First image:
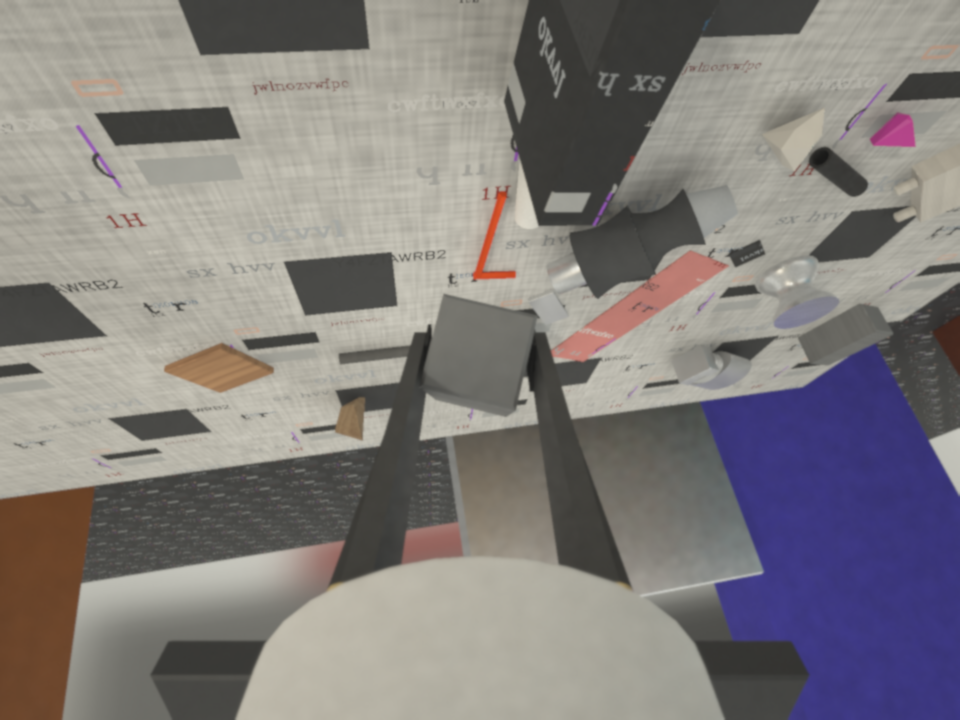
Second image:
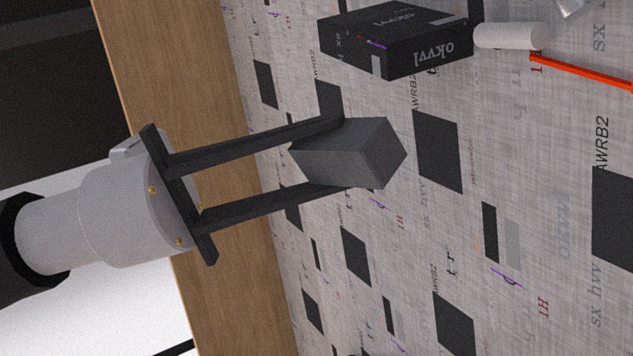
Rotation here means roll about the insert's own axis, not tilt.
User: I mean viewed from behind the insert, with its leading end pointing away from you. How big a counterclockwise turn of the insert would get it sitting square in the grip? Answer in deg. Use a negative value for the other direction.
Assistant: 14

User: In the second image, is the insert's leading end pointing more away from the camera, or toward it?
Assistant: toward
